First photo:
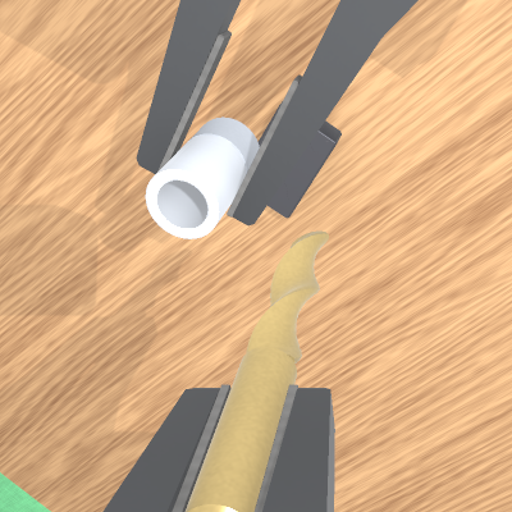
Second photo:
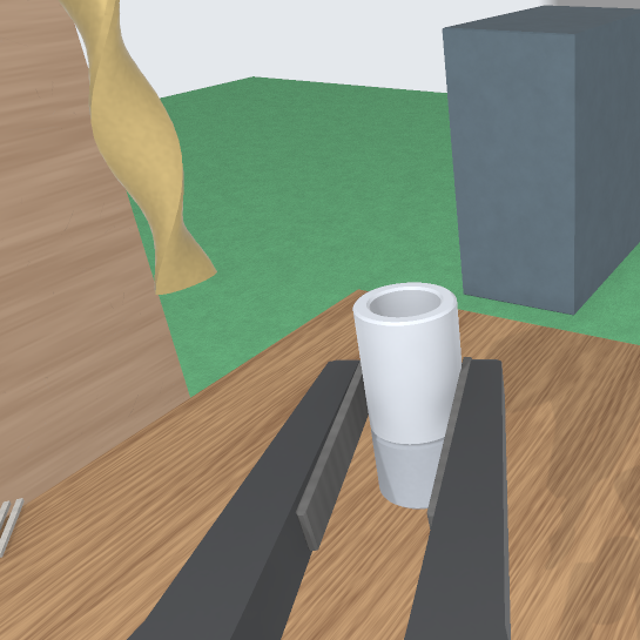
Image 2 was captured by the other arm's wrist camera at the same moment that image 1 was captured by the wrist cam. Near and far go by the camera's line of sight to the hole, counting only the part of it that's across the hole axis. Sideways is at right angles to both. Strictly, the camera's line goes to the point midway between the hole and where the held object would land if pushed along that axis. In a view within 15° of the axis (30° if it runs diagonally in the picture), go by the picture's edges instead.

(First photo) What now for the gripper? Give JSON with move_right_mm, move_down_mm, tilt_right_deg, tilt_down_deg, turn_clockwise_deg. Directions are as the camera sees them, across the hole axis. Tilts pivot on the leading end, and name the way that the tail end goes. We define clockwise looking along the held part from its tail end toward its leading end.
{"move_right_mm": -28.6, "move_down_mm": -3.5, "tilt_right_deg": -4, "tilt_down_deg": 0, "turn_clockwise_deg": 0}
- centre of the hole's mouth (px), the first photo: (181, 205)
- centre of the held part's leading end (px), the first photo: (309, 242)
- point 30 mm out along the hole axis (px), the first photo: (125, 273)
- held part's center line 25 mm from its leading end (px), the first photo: (289, 305)
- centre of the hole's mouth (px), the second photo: (405, 301)
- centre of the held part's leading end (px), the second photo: (186, 282)
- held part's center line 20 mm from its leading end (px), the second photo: (134, 131)
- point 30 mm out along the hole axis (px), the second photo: (382, 96)
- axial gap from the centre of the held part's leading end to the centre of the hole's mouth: 7.8 mm
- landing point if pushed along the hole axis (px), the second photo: (200, 333)
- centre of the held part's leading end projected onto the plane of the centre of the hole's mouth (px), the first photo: (317, 226)

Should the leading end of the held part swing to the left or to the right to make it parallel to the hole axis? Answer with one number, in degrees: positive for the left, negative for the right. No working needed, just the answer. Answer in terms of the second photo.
3.9

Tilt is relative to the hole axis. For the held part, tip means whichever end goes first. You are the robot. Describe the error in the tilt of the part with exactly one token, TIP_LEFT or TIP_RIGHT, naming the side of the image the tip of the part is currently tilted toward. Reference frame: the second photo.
TIP_RIGHT
